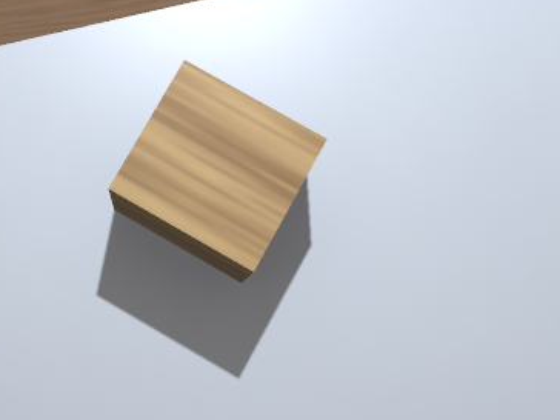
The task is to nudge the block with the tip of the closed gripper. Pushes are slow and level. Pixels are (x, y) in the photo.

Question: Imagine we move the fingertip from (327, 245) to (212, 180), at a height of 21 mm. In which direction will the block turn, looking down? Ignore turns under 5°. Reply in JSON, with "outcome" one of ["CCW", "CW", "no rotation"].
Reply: {"outcome": "no rotation"}
